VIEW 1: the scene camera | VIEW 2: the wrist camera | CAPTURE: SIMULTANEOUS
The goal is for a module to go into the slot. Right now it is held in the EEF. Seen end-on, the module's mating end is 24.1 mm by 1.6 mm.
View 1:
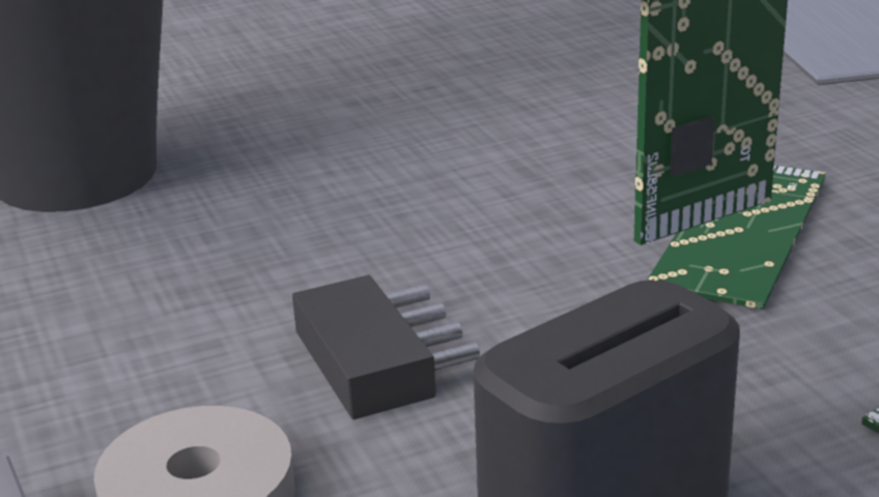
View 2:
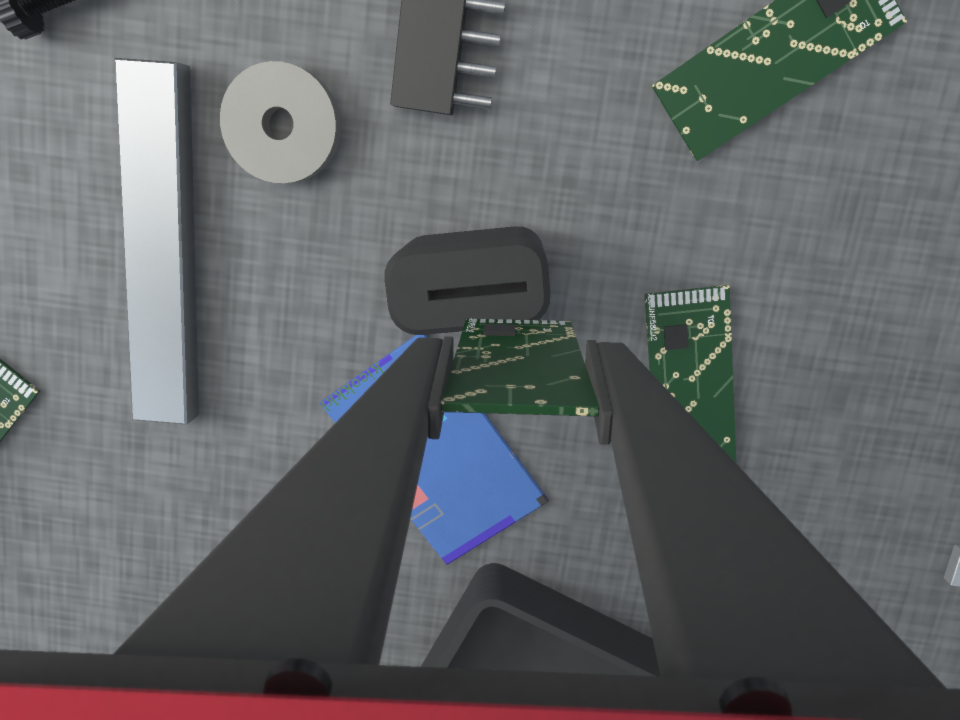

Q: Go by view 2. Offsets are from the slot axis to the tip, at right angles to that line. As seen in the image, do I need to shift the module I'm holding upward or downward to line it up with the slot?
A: upward

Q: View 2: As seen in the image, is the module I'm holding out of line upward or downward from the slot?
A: downward

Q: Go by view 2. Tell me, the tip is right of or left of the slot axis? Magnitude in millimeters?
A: 10.2 mm right

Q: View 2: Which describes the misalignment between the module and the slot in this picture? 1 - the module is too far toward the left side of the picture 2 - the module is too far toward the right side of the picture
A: 2

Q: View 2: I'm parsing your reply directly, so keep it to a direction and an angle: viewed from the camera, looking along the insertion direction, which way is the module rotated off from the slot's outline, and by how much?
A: clockwise 7°

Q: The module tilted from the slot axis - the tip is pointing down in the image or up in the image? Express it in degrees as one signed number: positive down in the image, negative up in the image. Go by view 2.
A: 0
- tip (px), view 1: [703, 221]
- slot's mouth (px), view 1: [626, 334]
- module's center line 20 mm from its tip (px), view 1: [711, 92]
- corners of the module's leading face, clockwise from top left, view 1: [633, 242], [763, 198], [771, 202], [640, 246]
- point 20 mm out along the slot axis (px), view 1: [629, 216]
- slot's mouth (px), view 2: [477, 291]
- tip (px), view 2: [518, 322]
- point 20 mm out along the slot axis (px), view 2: [473, 306]
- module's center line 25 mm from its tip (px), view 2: [518, 349]
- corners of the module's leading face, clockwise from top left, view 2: [465, 318], [570, 320], [570, 327], [465, 325]
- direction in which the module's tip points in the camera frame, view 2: [0.04, -0.26, 0.97]
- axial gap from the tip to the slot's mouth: 17.8 mm
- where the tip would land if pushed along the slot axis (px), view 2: [517, 308]
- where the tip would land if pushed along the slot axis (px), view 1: [697, 326]
